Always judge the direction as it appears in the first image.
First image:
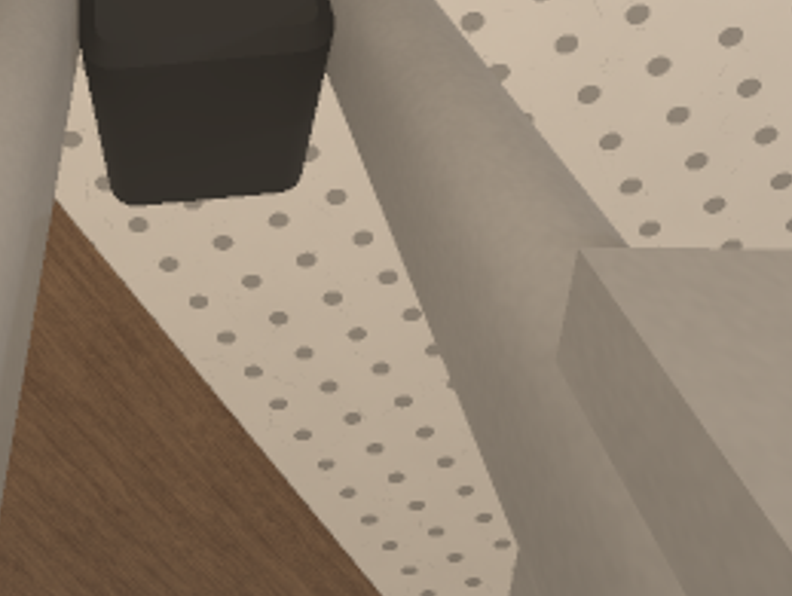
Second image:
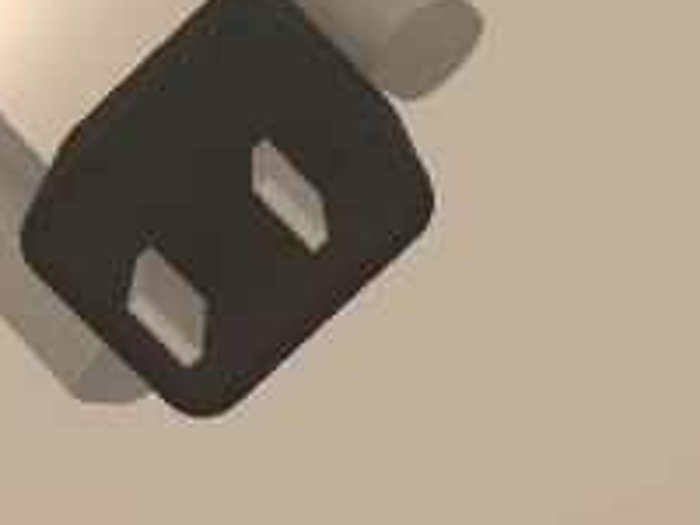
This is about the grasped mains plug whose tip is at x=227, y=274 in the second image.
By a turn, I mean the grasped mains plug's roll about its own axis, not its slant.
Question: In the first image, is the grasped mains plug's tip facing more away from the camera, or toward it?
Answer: away
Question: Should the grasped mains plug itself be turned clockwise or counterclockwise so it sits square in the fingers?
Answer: clockwise
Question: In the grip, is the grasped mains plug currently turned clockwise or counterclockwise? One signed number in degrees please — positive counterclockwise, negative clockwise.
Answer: +4
